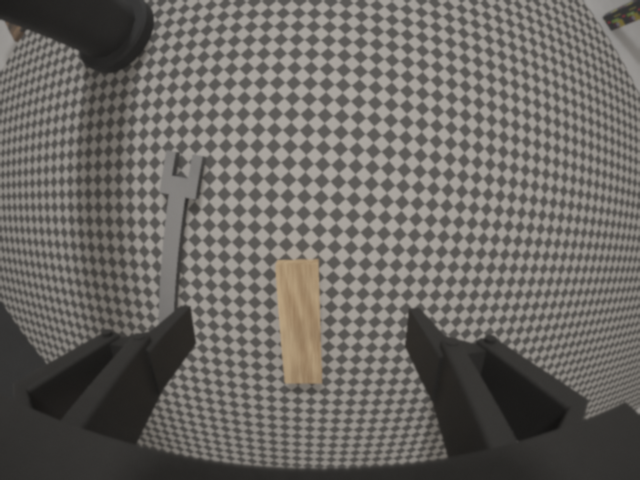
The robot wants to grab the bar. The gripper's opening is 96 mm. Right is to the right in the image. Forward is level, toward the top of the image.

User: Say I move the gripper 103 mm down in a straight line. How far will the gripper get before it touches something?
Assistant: All the way
